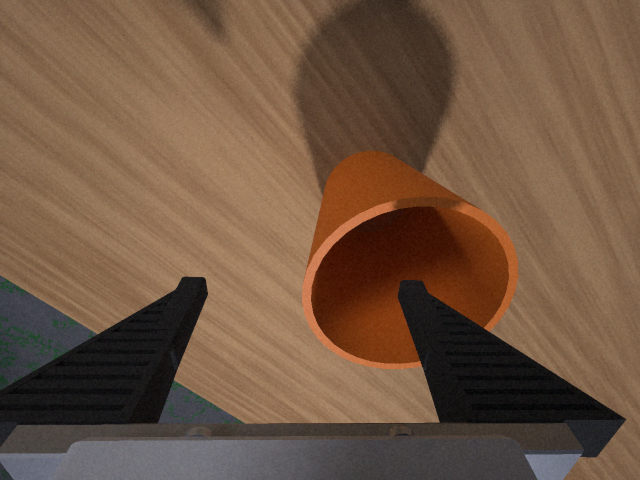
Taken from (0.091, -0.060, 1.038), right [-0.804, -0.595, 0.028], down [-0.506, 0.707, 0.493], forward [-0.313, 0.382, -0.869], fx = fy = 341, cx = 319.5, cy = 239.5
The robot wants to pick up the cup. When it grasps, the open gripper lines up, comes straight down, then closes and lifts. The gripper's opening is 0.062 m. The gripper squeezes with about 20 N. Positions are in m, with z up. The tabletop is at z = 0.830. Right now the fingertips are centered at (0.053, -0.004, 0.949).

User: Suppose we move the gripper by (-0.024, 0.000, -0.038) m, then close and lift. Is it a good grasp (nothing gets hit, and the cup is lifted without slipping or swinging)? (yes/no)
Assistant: yes

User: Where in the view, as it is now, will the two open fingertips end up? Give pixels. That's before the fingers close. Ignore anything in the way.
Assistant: (277, 259) and (417, 261)

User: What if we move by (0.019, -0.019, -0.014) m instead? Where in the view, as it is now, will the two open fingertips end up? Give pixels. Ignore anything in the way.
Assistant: (191, 192) and (384, 197)

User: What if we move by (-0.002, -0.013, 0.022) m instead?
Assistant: (216, 309) and (457, 312)

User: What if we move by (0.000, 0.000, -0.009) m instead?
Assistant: (214, 270) and (392, 272)

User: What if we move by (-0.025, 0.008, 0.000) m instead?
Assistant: (261, 334) and (434, 335)
